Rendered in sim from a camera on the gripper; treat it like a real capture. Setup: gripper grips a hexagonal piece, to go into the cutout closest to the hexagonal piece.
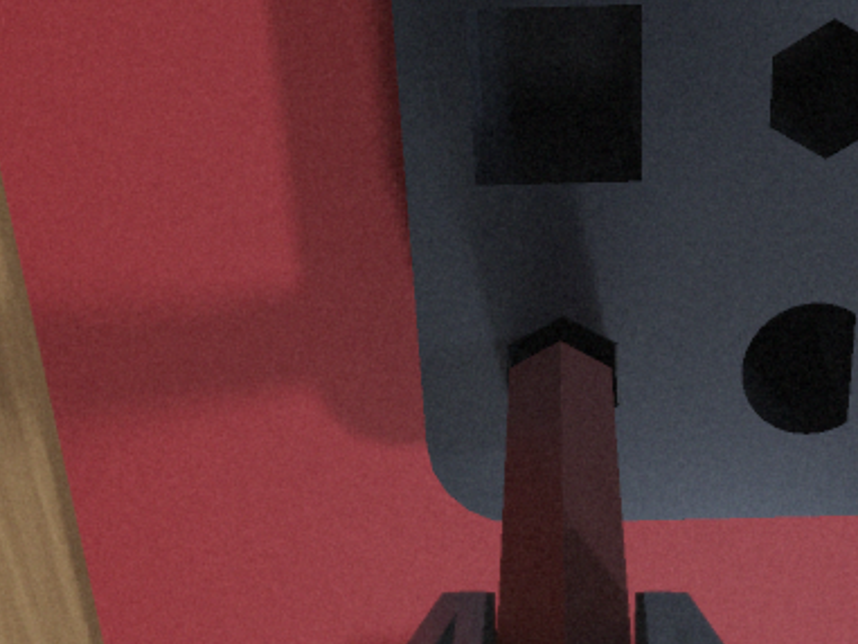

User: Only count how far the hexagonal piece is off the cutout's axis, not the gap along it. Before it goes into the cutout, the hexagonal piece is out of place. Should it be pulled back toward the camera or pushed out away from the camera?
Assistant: Pulled back
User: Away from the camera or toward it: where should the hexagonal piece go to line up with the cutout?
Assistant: Toward it
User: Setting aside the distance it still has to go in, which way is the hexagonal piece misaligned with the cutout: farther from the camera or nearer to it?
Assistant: Farther
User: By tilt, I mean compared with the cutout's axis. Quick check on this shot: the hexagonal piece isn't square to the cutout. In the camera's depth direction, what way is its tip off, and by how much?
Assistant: Toward the camera, 2°
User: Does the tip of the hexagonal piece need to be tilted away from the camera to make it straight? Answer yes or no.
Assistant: yes
